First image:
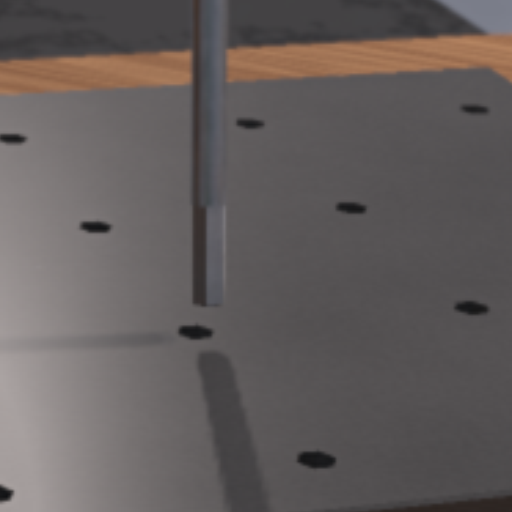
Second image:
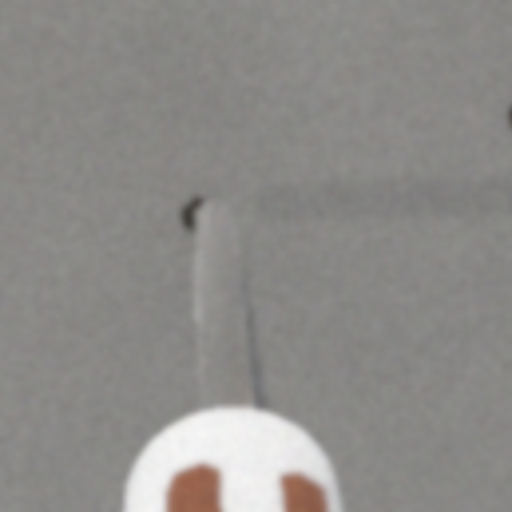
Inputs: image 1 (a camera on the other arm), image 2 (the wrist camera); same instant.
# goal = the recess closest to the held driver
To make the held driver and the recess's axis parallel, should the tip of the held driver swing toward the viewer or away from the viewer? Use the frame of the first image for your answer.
away

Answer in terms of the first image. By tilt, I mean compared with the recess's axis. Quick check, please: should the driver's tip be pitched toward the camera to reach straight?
No

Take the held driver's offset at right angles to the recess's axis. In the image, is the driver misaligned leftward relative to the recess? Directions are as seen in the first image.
No

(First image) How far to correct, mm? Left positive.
1 mm

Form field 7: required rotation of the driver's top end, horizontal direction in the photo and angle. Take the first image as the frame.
Right, 4°

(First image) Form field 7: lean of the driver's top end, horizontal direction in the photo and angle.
Left, 4°
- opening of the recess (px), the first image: (195, 332)
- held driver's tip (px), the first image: (208, 303)
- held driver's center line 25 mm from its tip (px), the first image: (209, 51)
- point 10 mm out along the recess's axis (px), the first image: (201, 238)
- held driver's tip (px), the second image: (215, 216)
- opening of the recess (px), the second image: (201, 217)
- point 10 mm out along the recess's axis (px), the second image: (224, 251)
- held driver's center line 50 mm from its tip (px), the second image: (231, 492)
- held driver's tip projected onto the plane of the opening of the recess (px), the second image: (208, 205)
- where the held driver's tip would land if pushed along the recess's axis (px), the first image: (206, 334)
